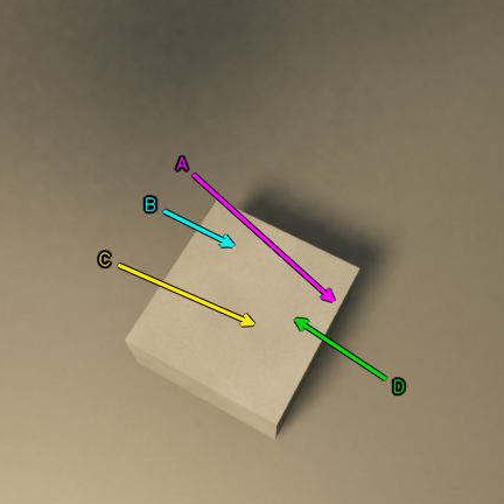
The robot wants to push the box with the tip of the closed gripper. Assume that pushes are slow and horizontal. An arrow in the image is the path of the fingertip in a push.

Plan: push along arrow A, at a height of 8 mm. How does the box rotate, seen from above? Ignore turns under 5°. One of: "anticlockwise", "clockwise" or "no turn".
clockwise
